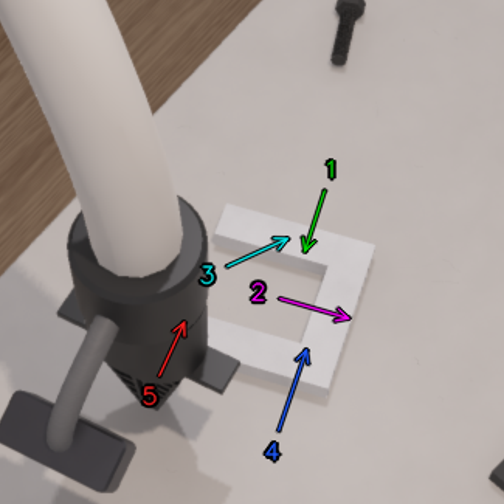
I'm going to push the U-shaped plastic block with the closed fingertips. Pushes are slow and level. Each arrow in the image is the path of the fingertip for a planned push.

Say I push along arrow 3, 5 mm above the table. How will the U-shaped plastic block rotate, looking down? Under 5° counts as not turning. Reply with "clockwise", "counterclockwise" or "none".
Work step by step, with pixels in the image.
The push goes from [227, 266] to [287, 238].
In the image, it goes mostly right.
The center of mass is at [288, 302].
The push's line passes above the center of mass.
Pushing right, above the center of mass, turns it clockwise.
Answer: clockwise
